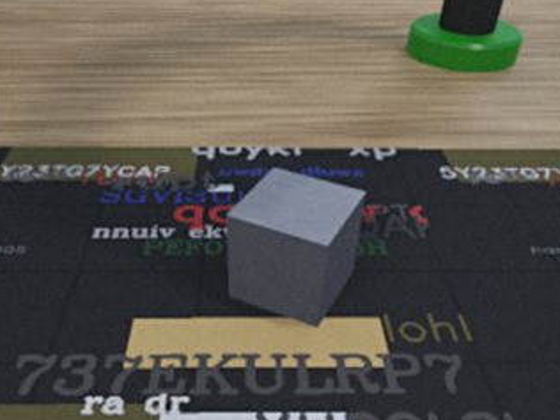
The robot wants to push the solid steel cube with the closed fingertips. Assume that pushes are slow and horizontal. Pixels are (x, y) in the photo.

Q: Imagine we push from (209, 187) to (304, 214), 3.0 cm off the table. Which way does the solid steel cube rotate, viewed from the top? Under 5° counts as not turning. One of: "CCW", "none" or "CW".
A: CW
